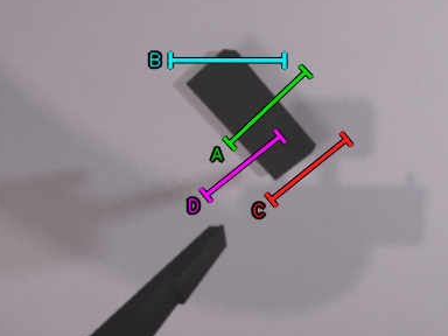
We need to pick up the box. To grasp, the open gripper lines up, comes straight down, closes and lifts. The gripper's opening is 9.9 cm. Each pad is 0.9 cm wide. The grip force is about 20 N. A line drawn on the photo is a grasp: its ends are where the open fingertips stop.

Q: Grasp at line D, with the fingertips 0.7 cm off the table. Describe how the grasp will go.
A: A finger hits the box on the way in.
